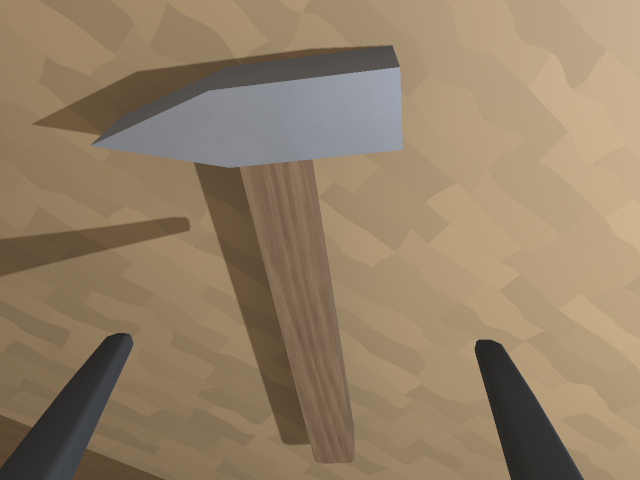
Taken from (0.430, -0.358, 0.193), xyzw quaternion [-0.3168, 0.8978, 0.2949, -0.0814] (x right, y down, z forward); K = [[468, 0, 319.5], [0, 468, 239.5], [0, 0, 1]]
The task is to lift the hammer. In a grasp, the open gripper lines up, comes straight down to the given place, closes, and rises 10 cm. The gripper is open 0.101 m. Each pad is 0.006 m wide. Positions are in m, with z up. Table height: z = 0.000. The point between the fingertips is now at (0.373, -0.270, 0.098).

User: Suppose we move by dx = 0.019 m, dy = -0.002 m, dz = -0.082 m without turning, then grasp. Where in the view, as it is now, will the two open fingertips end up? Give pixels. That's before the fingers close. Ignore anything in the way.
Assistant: (164, 171) and (403, 171)

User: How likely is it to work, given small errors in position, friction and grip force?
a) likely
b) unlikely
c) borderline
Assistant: a

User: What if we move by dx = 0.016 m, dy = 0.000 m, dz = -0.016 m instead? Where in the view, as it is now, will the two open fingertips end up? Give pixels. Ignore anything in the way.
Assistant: (103, 278) and (428, 282)

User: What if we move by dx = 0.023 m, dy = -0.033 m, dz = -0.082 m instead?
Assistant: (190, 109) and (452, 108)

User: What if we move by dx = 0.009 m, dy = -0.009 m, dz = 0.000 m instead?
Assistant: (118, 308) and (480, 313)

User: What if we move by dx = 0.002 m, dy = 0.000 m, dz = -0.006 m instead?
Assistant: (133, 322) and (466, 327)
